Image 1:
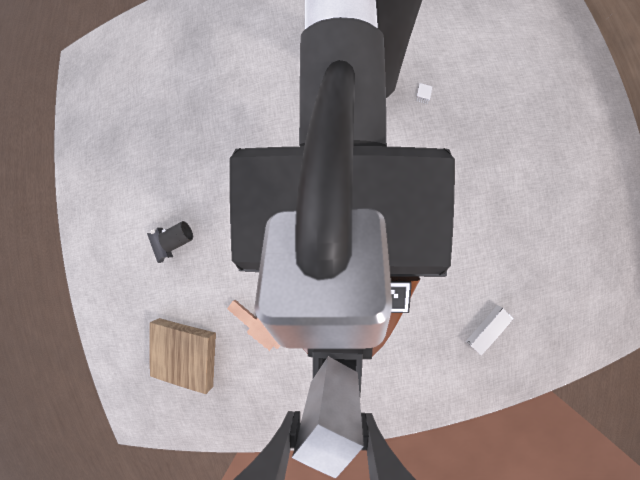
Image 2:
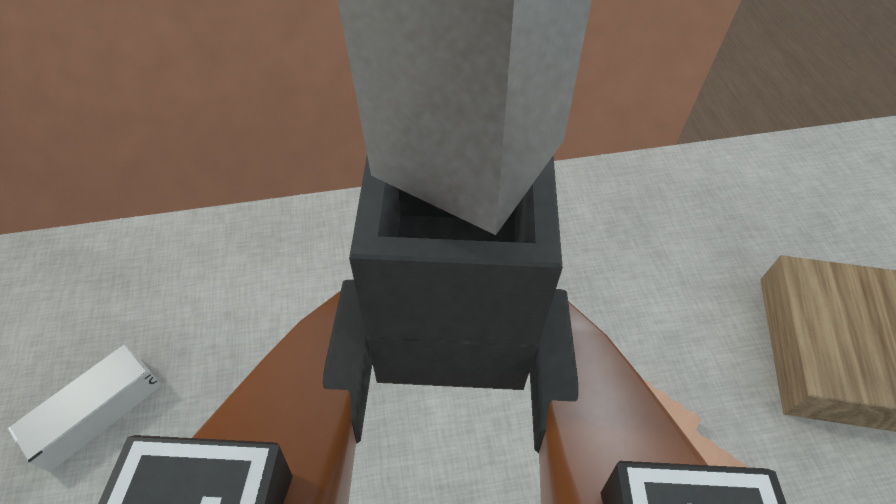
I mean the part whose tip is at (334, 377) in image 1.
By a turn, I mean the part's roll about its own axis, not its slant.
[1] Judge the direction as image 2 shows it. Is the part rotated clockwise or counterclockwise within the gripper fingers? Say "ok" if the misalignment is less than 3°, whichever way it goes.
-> Clockwise
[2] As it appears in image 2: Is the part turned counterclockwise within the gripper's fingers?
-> No
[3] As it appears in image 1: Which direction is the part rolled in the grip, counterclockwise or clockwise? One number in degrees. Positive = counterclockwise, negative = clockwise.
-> -30
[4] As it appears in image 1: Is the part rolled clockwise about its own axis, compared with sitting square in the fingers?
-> Yes
